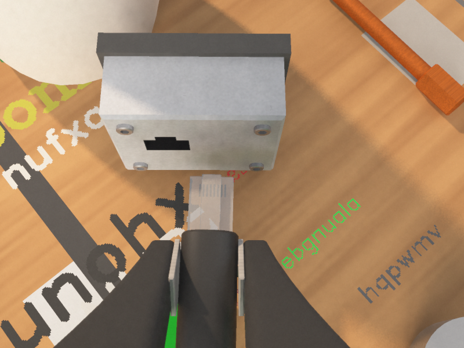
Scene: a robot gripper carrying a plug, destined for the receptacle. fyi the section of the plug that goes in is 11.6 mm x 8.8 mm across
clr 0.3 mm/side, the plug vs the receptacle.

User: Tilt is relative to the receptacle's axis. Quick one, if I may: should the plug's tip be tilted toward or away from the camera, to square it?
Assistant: Away

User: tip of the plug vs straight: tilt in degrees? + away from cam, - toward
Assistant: -3°

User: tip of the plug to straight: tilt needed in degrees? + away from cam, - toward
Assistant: +3°

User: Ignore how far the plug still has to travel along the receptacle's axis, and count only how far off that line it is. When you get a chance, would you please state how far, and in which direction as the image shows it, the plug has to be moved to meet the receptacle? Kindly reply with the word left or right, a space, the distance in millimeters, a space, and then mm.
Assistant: left 13 mm
